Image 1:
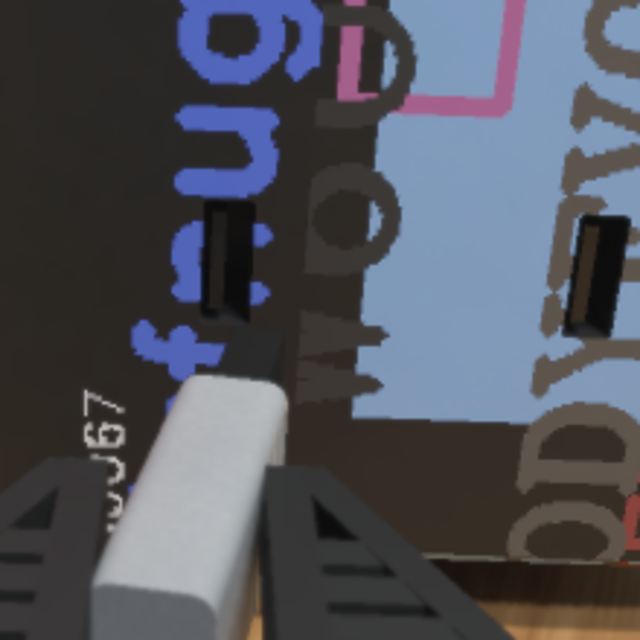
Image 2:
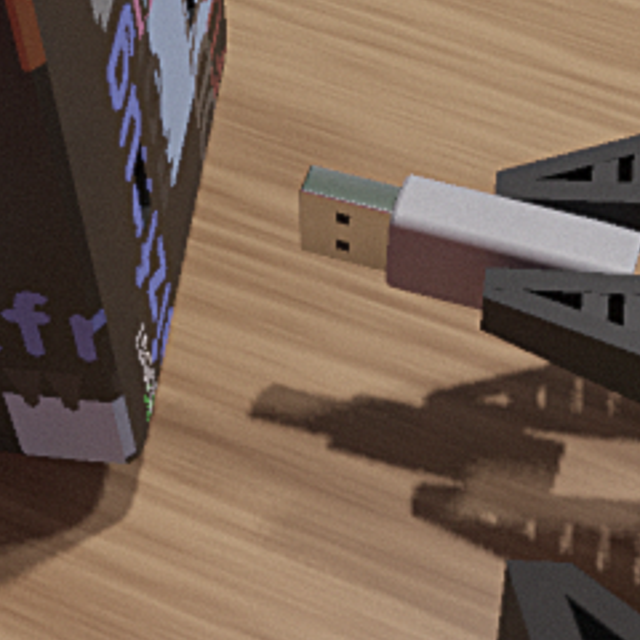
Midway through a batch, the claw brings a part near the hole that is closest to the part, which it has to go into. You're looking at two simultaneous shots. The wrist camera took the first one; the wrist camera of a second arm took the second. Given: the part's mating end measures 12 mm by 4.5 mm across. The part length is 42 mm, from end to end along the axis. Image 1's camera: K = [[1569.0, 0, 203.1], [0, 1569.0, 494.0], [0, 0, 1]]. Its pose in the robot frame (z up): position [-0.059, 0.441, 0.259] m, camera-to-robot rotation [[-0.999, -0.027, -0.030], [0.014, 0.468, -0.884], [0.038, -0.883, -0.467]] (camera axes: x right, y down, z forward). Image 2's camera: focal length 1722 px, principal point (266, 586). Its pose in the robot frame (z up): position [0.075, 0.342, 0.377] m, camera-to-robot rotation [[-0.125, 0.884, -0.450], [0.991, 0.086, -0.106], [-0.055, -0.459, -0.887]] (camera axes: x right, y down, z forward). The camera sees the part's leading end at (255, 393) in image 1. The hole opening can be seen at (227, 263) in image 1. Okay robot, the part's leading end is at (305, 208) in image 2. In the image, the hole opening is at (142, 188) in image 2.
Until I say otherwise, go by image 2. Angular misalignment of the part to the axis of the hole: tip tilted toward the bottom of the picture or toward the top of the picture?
Up

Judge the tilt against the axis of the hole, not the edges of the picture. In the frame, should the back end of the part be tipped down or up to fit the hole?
up

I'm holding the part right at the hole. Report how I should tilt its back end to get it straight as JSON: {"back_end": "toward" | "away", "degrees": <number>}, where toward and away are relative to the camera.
{"back_end": "away", "degrees": 5}

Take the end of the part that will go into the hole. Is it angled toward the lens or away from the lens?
Away from the lens

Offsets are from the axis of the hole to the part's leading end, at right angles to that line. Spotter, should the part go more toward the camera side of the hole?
Yes

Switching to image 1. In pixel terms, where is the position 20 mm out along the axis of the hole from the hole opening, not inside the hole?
(228, 344)

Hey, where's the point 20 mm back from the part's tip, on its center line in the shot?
(212, 509)

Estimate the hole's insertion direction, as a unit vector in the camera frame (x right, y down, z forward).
[0.01, -0.47, 0.88]

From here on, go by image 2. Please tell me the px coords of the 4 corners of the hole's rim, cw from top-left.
(140, 139), (151, 205), (144, 235), (132, 170)

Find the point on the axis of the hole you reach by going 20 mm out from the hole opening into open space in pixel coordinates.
(299, 201)

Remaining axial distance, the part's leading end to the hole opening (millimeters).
20.2 mm

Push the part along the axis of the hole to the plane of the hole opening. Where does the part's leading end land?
(149, 195)

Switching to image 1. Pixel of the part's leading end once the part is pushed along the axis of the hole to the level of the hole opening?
(251, 307)
